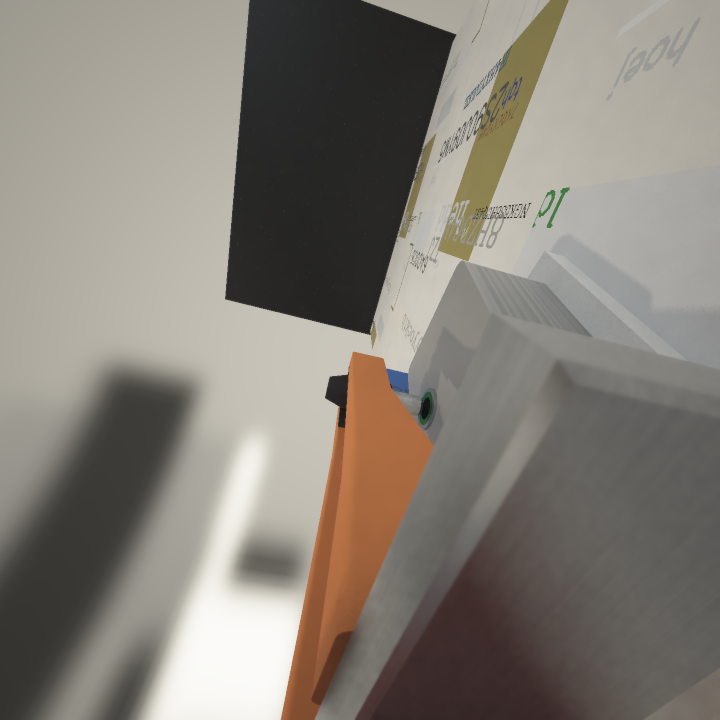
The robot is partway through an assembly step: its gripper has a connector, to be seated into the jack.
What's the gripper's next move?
It's lined up and straight, so slide it straight in.
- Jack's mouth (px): [425, 408]
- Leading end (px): [420, 407]
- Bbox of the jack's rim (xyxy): [421, 397, 430, 419]
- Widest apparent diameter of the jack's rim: 22 px
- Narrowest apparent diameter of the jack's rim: 8 px
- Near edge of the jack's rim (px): [429, 409]
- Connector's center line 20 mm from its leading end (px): [372, 396]
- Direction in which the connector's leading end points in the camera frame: [0.97, 0.22, 0.10]
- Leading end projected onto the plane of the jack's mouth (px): [425, 408]
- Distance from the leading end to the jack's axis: 0 mm
